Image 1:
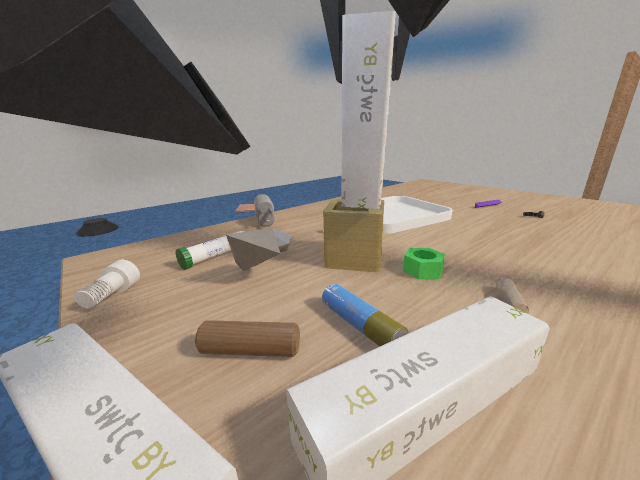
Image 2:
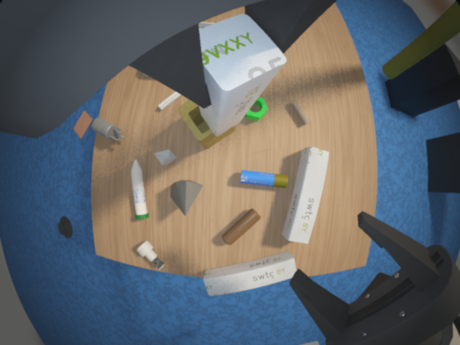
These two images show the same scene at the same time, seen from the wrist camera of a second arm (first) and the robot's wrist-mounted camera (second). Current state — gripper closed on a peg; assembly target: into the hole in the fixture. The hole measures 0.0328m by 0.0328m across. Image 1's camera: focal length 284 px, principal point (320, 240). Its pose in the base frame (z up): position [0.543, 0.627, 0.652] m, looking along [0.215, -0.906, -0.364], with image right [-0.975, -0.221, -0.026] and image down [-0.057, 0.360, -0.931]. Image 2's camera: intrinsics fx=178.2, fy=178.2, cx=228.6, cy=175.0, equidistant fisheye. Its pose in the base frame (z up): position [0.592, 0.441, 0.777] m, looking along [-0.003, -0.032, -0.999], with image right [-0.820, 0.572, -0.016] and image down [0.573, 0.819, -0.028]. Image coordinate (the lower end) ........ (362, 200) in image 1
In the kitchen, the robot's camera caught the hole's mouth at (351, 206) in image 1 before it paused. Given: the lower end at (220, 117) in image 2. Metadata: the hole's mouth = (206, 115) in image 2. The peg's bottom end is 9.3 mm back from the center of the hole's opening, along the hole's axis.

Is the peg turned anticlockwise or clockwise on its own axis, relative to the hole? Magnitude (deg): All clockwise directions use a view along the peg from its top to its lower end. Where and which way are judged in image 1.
1° clockwise
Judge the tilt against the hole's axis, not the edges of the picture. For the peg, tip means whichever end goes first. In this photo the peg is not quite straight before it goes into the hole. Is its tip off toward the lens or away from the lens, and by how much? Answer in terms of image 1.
Away from the lens, 9°
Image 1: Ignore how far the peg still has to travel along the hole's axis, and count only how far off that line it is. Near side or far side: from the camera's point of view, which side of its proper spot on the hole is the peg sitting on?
Near side
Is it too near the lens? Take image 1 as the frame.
Yes
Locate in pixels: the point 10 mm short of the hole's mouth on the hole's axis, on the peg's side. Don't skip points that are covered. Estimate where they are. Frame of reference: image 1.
(352, 195)
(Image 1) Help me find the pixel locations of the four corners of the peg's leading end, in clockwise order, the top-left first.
(346, 192), (381, 194), (379, 209), (340, 206)
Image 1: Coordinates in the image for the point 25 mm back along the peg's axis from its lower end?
(363, 172)
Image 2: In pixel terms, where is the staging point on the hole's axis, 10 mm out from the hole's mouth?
(204, 112)
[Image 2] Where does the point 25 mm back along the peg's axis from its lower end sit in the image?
(221, 111)
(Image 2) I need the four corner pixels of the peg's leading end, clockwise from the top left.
(200, 113), (224, 98), (240, 121), (216, 137)
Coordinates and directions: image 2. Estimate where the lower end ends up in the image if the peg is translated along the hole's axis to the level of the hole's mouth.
(221, 120)
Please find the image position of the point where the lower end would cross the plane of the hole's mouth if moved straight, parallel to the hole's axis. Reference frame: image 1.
(361, 210)
